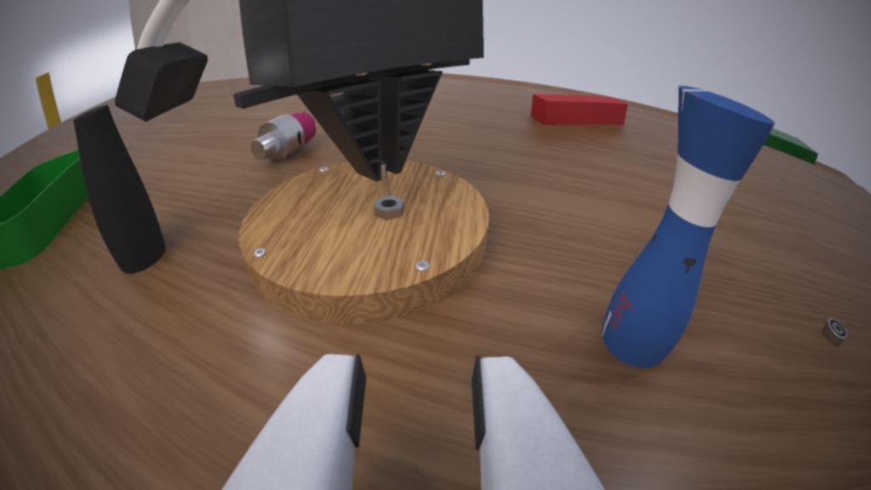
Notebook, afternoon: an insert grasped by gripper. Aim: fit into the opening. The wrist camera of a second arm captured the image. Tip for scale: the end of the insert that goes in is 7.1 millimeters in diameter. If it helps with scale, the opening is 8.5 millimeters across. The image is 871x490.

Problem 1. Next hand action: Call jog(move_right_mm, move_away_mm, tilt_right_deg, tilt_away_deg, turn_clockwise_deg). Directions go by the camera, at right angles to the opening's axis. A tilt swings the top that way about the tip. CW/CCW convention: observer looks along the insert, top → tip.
jog(2.0, -2.3, 6, 0, 0)
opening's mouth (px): [388, 203]
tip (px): [384, 195]
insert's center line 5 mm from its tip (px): [383, 186]
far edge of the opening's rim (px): [388, 199]
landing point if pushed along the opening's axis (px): [385, 201]
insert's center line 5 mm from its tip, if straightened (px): [384, 186]
